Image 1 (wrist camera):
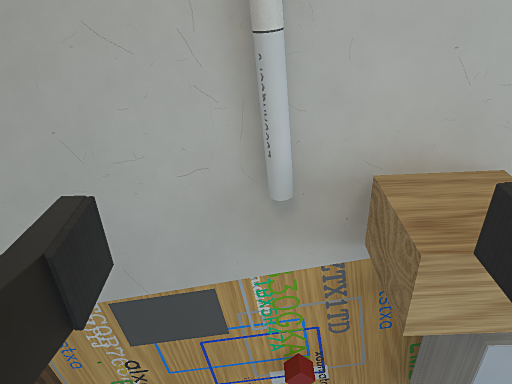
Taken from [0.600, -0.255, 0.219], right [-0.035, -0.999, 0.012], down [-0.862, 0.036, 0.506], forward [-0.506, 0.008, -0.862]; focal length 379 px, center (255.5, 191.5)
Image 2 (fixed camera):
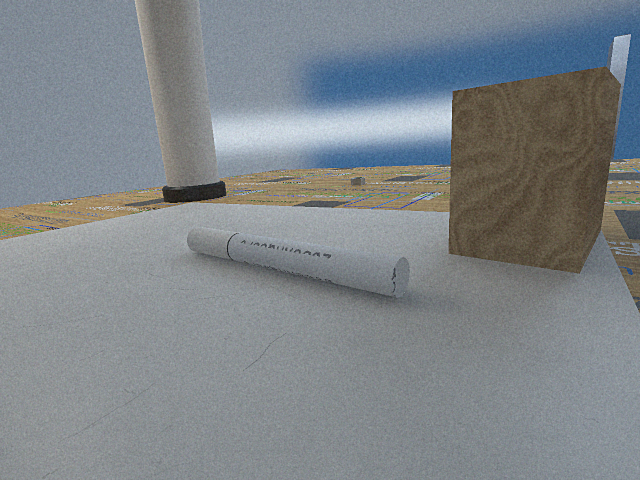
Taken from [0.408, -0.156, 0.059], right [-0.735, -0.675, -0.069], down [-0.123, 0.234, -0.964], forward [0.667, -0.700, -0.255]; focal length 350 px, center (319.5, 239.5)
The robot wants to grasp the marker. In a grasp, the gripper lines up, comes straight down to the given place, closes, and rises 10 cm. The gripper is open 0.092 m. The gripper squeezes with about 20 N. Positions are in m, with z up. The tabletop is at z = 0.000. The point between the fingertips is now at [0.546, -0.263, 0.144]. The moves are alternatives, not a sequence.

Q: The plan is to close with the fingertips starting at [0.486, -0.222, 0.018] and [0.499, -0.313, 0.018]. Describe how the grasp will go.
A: The fingers miss it, and close on air.

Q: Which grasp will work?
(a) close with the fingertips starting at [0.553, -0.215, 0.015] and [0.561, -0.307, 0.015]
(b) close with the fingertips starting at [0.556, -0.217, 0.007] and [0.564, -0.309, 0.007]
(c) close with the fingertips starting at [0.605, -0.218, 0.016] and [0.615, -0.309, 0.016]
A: (b)

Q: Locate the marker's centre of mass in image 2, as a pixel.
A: [275, 253]

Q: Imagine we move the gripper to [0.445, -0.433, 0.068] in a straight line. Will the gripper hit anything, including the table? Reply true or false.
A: true

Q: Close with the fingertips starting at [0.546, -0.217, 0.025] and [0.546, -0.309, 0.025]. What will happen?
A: The fingers miss it, and close on air.

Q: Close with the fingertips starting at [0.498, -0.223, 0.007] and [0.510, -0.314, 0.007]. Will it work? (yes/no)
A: yes

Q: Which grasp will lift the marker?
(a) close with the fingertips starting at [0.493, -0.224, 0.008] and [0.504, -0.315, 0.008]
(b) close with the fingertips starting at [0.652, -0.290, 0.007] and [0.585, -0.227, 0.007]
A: (a)

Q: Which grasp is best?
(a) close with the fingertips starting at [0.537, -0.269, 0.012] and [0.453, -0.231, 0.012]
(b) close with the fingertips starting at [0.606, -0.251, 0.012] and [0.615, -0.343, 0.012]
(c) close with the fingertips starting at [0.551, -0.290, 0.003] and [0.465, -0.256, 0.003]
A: (c)

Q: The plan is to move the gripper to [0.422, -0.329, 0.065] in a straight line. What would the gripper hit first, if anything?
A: The wooden block

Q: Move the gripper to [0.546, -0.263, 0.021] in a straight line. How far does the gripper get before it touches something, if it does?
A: All the way

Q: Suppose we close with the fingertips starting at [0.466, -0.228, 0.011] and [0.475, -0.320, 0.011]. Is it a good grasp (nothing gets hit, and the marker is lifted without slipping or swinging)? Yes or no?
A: No
